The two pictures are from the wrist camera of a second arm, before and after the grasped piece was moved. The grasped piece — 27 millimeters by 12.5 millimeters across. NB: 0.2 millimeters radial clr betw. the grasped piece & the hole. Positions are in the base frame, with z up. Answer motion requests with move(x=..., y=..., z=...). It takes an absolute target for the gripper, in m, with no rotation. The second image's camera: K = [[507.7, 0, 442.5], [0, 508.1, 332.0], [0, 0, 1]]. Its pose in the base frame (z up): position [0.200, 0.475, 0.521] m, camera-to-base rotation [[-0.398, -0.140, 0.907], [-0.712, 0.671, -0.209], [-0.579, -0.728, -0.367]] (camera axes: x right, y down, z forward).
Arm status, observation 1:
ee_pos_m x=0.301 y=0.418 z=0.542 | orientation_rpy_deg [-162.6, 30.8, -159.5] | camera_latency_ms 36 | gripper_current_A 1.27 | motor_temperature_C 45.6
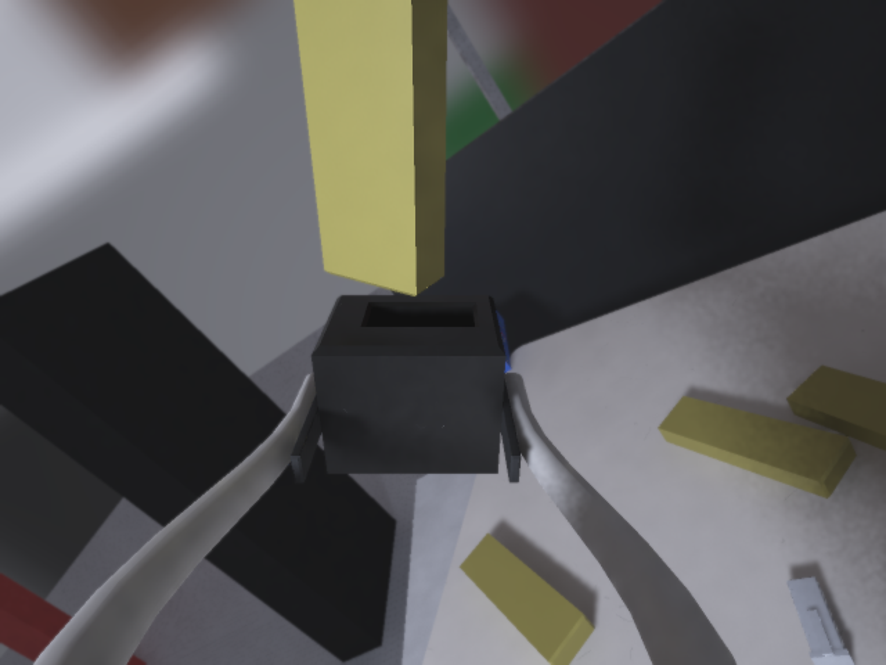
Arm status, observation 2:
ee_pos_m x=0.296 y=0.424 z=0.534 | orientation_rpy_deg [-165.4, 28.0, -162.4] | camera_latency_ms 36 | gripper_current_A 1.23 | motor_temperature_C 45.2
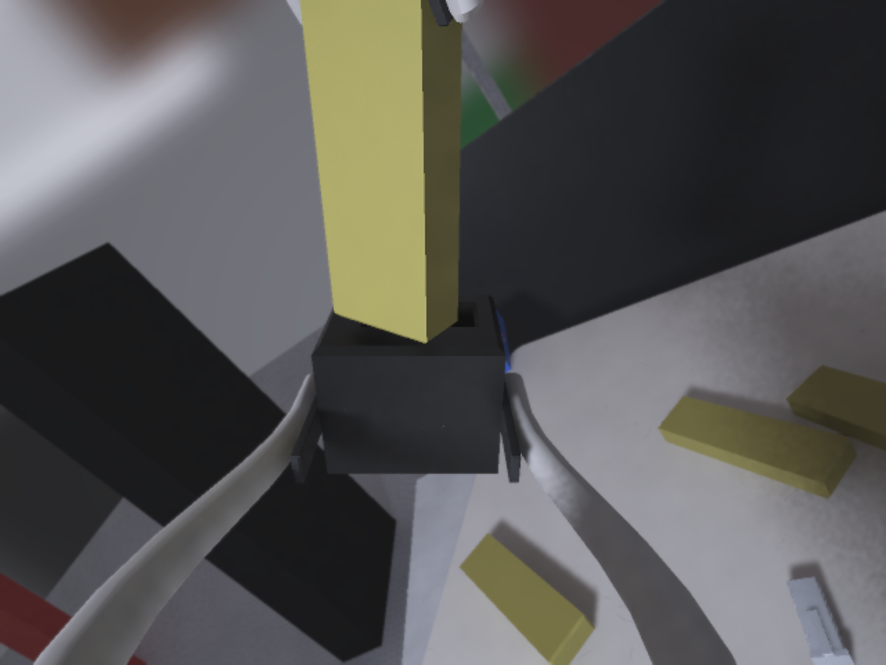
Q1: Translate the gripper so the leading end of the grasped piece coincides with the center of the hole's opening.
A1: move(x=0.304, y=0.416, z=0.528)
